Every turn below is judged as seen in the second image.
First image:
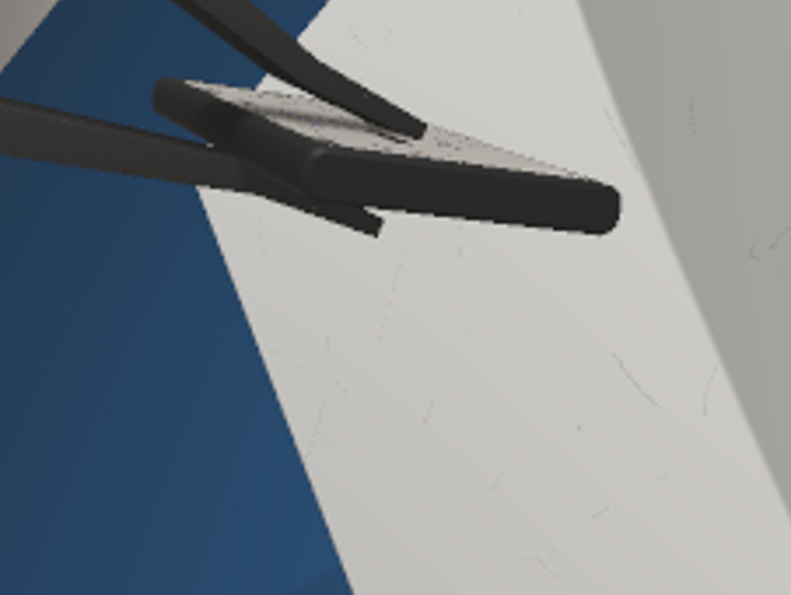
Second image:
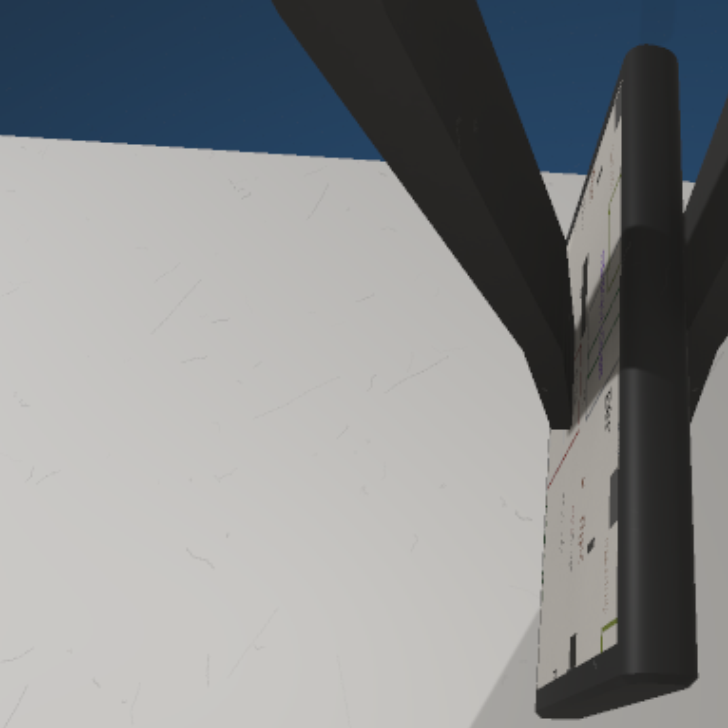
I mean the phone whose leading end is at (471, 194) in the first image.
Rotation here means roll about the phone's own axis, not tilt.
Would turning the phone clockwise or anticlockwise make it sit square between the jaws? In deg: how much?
Anticlockwise, 16°
